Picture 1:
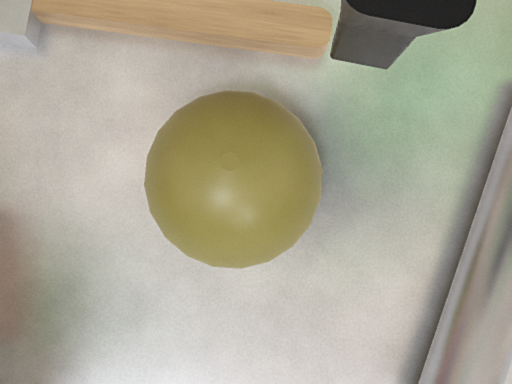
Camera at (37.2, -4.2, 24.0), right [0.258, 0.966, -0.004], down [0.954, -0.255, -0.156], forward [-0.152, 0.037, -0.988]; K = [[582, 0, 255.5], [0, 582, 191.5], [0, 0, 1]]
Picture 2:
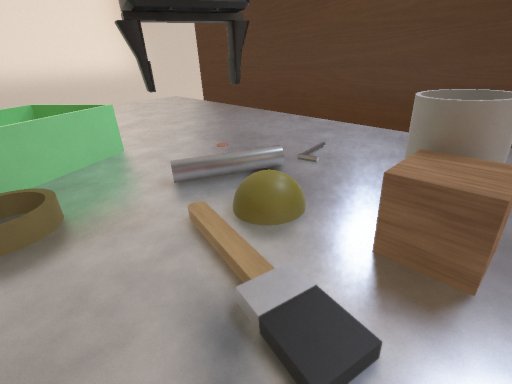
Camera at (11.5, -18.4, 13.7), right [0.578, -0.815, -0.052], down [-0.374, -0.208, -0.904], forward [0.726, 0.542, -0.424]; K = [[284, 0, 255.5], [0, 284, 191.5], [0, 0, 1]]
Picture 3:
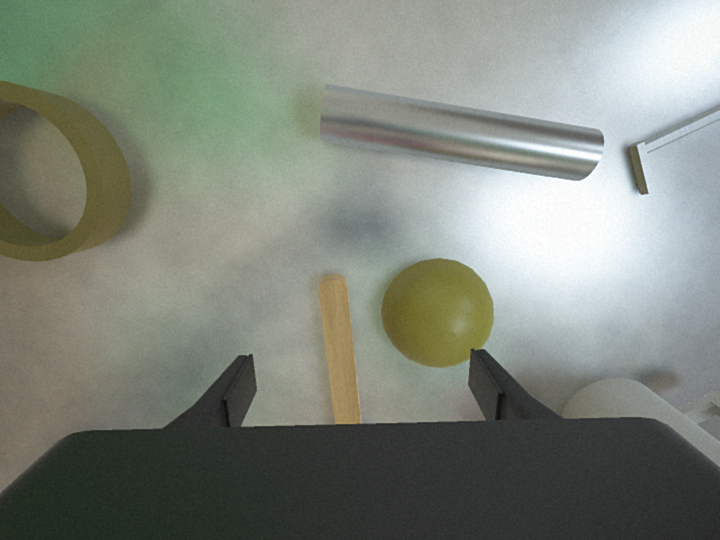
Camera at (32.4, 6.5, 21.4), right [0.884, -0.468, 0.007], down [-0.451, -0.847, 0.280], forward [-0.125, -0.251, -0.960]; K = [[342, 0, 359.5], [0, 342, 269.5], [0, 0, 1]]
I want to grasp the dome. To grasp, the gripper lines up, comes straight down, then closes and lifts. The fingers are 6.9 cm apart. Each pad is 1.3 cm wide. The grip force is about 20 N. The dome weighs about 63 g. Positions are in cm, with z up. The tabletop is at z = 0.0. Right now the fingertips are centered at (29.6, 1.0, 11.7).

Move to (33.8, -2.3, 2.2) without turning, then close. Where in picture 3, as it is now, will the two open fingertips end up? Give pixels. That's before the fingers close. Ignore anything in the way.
(389, 294) and (504, 291)

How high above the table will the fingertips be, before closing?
2.2 cm

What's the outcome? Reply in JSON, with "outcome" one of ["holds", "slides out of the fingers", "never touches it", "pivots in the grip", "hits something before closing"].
{"outcome": "slides out of the fingers"}
